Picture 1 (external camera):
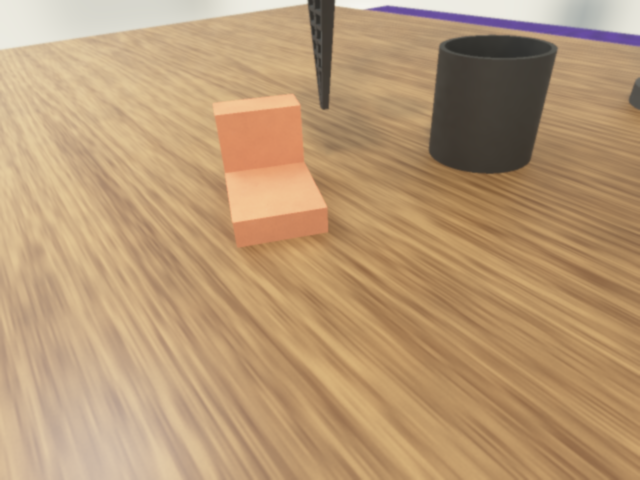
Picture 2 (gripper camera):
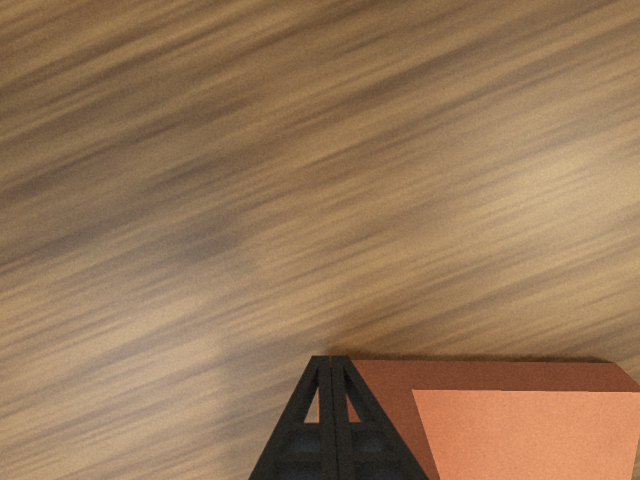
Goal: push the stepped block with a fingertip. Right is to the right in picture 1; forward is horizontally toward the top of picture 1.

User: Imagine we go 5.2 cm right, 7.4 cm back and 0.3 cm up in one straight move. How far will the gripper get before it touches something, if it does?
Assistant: All the way
